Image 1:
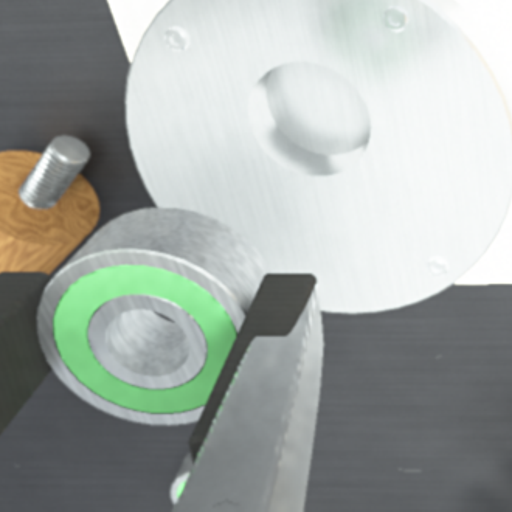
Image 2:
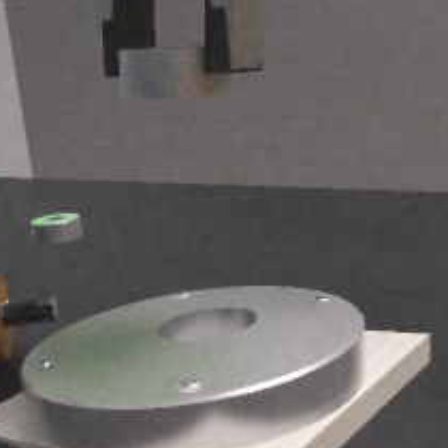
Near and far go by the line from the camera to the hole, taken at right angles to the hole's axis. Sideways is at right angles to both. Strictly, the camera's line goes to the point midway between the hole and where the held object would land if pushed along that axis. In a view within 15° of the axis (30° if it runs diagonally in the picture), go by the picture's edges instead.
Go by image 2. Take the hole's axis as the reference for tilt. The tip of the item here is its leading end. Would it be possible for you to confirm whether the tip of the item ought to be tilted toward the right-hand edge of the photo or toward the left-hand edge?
It ought to be tilted toward the right-hand edge.

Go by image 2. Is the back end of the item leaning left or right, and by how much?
Right, 8°

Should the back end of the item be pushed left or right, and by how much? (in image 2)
Left, 8°

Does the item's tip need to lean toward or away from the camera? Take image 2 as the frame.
It needs to lean toward the camera.

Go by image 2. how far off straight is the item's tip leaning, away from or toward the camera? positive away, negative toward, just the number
+2°
